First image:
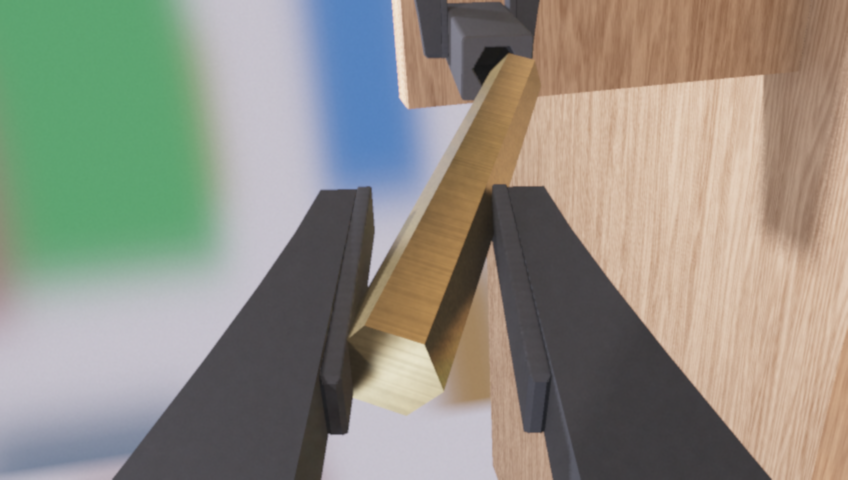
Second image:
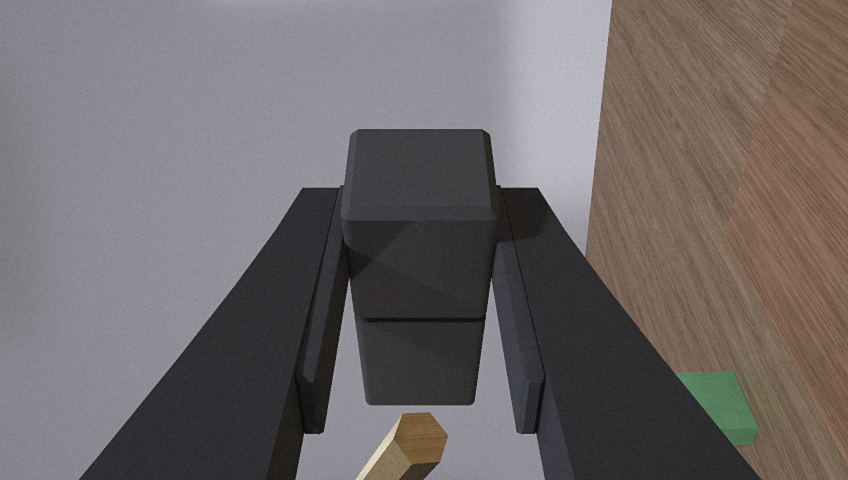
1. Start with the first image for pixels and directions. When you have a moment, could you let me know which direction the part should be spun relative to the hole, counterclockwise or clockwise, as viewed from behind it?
Counterclockwise
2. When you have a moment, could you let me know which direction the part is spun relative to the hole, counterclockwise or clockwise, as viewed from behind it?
Clockwise
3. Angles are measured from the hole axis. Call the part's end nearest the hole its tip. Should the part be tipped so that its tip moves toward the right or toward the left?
Its tip should move toward the left.
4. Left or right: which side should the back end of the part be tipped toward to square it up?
Right
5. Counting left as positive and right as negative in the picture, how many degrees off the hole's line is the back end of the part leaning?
19°
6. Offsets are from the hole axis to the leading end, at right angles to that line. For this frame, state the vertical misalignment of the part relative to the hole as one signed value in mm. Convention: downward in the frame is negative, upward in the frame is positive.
+3 mm
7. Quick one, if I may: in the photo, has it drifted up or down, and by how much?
Up, 3 mm
